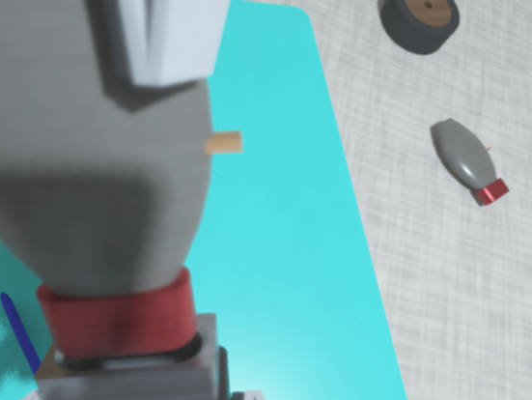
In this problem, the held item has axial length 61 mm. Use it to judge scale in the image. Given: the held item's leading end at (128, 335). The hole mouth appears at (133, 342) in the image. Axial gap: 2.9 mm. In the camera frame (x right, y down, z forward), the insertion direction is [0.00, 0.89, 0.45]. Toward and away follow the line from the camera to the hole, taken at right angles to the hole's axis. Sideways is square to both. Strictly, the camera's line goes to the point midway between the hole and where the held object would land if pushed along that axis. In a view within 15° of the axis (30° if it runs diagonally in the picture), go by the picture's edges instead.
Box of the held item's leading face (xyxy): [59, 315, 194, 358]
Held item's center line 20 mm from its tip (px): (100, 224)
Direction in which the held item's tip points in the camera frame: [0.03, 0.88, 0.47]
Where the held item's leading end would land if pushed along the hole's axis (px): (131, 349)
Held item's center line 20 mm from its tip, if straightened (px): (105, 222)

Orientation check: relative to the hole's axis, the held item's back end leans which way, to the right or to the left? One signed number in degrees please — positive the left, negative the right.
2

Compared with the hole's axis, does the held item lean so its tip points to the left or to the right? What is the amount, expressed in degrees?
2° right

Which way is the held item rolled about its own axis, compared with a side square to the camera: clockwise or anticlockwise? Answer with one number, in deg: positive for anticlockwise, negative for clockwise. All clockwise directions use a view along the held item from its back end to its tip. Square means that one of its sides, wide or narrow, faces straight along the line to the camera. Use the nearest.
-20

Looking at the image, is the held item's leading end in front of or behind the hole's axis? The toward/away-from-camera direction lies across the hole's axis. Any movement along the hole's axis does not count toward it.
In front

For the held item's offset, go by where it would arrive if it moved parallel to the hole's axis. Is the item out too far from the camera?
No

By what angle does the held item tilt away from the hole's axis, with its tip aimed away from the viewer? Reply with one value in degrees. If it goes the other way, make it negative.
0

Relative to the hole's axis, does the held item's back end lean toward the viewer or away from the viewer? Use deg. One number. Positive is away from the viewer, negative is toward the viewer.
0
